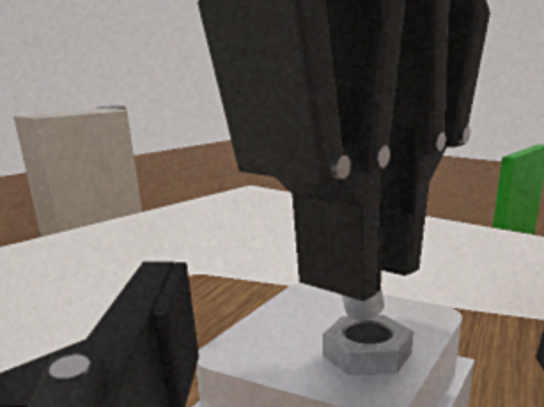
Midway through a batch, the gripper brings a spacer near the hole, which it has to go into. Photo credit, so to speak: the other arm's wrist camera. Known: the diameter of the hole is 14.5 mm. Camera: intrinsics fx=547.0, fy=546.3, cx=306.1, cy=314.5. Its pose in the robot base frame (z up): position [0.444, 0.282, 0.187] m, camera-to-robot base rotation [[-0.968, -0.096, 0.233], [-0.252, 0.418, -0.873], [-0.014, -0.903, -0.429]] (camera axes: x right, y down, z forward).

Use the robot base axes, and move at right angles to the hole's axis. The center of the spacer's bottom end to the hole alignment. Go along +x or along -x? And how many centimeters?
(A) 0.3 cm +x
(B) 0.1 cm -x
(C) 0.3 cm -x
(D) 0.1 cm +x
B

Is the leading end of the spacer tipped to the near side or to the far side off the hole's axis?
far side

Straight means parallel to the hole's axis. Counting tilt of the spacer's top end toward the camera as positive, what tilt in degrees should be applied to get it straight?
-19°

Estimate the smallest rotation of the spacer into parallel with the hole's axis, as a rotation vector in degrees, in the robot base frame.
[20, -7, 0]

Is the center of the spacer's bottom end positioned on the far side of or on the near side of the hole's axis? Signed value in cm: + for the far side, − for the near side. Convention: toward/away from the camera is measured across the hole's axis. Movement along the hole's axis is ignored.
-0.1

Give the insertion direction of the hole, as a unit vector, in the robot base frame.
[0.00, 0.00, -1.00]

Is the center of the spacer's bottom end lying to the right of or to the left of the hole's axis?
left

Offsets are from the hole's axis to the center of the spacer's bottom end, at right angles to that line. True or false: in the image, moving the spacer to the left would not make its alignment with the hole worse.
False

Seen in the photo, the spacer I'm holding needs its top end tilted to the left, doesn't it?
No
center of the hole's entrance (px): (368, 331)
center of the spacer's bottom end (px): (364, 306)
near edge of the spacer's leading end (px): (365, 320)
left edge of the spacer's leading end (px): (344, 308)
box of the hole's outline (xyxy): [344, 321, 392, 343]
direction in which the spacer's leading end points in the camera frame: [0.22, 0.71, 0.66]

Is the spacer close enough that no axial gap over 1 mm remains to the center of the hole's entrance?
no
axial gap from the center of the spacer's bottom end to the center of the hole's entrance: 0.9 cm
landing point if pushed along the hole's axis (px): (363, 333)
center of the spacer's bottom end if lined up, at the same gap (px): (369, 304)
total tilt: 21°
